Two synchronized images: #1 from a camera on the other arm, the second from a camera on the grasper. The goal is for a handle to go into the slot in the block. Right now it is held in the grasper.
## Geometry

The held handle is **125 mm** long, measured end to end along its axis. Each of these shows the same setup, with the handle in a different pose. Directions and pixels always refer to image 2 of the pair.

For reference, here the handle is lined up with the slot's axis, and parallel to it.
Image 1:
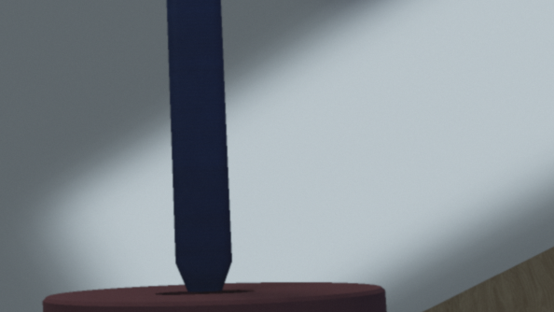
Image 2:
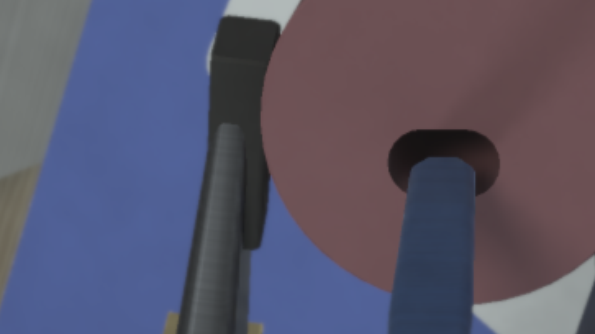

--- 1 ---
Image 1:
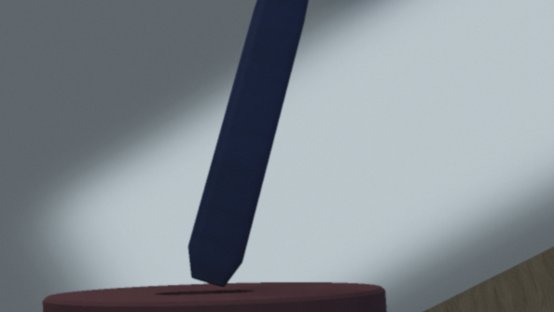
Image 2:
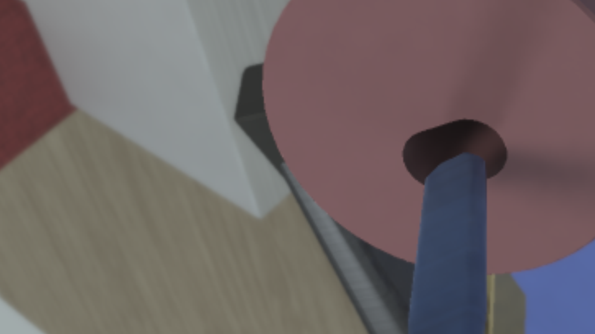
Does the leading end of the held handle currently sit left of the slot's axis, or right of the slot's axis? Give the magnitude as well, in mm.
Right, 1 mm
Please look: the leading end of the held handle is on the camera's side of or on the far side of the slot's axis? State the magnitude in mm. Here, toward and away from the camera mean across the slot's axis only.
0 mm
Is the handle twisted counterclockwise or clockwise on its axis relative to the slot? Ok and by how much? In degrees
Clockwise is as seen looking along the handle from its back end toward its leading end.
Counterclockwise, 1°
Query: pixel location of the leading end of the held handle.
x=456, y=164
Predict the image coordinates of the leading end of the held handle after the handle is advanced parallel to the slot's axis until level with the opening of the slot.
x=458, y=158
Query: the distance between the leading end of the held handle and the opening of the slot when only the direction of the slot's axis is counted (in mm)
1 mm

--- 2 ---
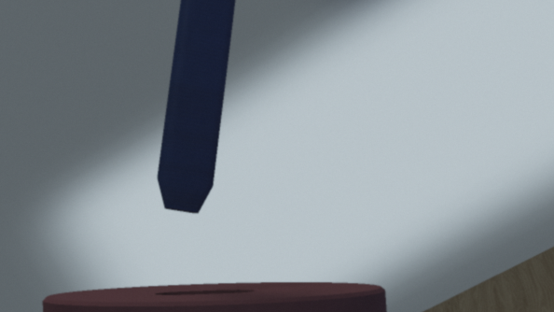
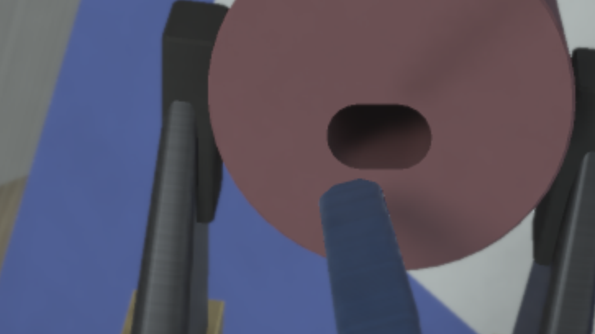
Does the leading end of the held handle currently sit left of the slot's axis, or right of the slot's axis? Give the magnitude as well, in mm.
Left, 2 mm
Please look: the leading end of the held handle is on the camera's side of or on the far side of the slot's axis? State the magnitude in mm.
Far side, 4 mm
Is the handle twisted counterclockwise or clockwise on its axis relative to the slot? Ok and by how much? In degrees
Counterclockwise, 13°
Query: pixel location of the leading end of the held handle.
x=348, y=188
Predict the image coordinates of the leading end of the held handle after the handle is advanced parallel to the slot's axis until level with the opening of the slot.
x=356, y=159
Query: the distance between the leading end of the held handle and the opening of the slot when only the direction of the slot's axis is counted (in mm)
11 mm

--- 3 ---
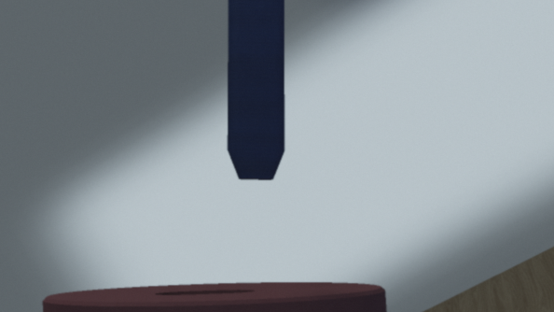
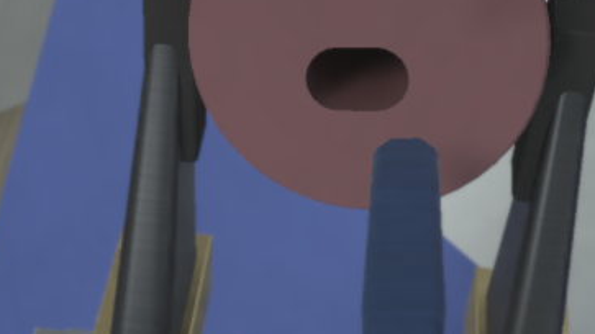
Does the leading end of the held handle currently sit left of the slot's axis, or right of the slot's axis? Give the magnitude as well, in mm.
Right, 8 mm
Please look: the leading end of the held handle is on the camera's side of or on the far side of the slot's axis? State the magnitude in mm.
Far side, 2 mm
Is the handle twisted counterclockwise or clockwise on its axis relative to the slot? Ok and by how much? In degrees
0°
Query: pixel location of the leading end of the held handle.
x=405, y=144
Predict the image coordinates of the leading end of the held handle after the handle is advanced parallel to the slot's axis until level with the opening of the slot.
x=412, y=103
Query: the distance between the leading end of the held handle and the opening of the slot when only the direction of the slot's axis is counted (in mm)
15 mm
